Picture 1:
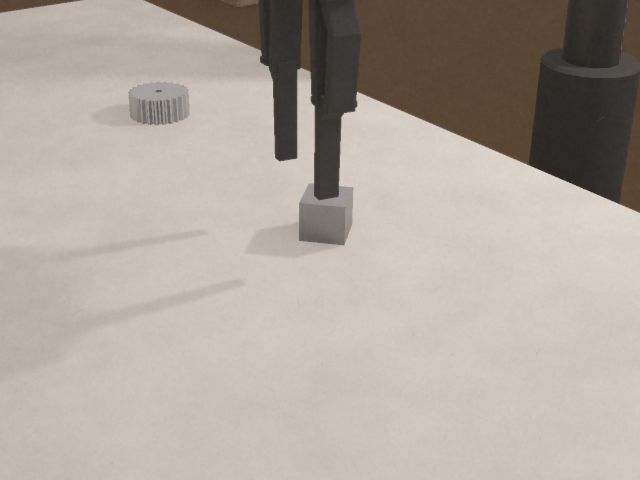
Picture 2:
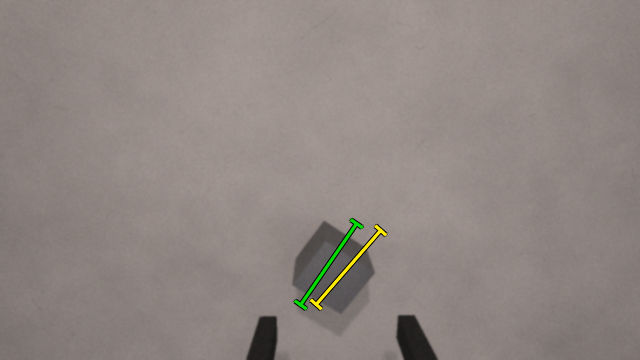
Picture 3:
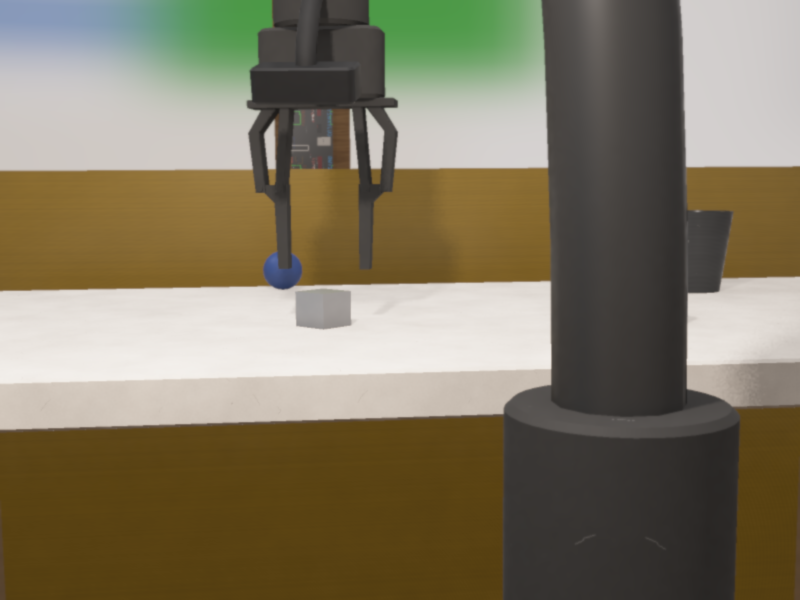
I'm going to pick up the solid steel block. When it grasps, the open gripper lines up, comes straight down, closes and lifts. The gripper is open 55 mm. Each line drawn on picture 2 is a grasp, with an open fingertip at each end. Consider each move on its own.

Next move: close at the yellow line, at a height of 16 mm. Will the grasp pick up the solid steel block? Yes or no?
Yes

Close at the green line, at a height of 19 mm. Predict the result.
It's held firmly, and lifts cleanly.
